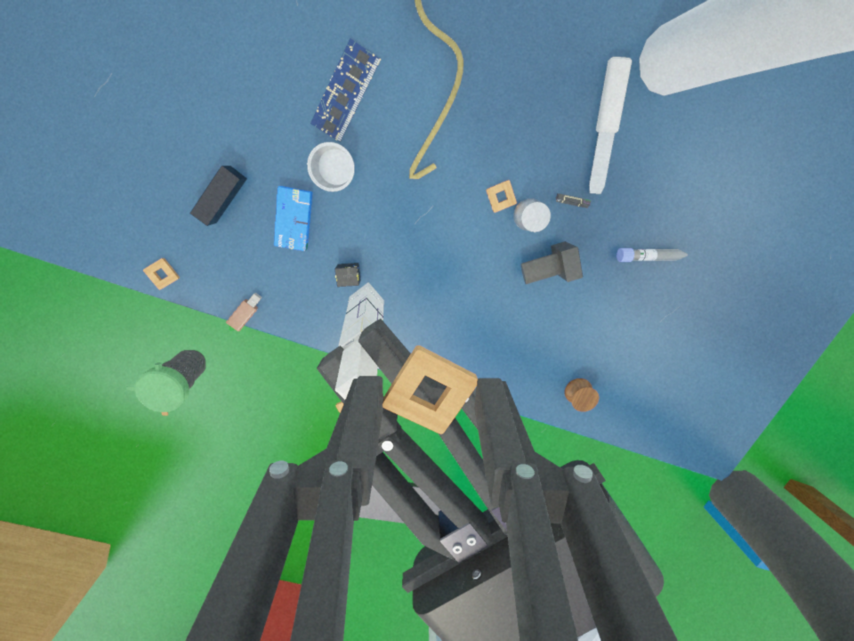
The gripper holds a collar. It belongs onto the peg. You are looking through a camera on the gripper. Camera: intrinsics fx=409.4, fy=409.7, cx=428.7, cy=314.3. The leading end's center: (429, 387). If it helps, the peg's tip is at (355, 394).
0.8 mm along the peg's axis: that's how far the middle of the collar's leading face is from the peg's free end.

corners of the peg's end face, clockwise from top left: (342, 393), (356, 383), (368, 395), (354, 405)
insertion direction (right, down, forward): [-0.10, -0.37, 0.92]
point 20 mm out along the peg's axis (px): (351, 428)
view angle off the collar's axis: 30 degrees
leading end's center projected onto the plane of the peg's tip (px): (429, 386)
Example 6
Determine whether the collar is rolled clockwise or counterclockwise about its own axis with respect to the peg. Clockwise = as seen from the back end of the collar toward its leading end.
counterclockwise
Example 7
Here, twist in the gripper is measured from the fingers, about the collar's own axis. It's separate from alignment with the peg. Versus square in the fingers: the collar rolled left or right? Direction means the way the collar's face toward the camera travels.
right
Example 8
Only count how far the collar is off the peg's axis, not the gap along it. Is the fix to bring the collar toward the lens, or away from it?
Away from the lens, 2 mm.
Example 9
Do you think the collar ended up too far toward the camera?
Yes
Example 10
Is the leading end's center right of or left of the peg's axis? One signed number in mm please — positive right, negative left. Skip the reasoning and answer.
27
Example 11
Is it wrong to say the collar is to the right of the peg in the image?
No
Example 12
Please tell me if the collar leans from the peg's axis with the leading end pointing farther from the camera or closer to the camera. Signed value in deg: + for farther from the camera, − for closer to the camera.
2
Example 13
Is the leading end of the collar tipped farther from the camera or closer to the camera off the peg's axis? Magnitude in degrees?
farther, 2 degrees
